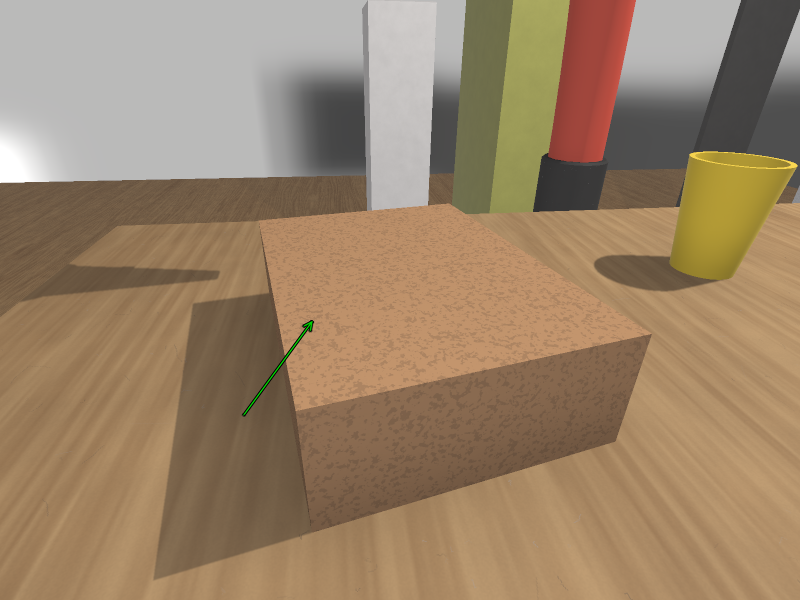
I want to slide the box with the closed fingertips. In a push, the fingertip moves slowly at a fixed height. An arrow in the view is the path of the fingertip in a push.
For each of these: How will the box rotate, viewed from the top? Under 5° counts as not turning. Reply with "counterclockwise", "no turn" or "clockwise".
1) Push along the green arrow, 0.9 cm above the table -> clockwise
